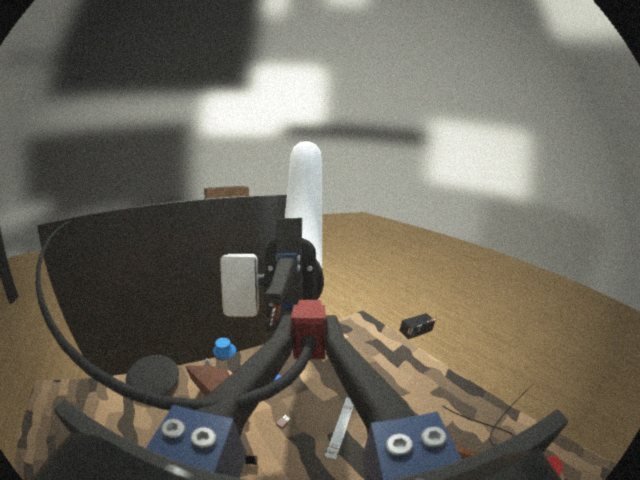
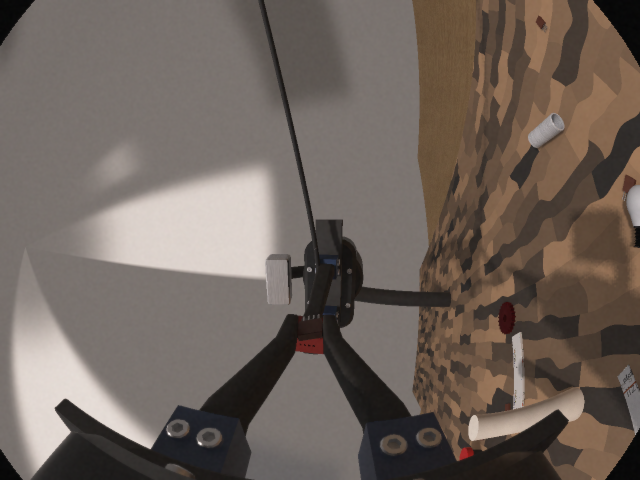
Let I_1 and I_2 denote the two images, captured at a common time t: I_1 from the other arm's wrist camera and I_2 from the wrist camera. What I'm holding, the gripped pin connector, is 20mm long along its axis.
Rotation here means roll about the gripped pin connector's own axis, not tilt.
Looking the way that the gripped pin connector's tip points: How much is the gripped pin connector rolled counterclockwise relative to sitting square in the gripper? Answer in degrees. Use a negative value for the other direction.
12
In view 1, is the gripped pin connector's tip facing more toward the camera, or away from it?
Toward
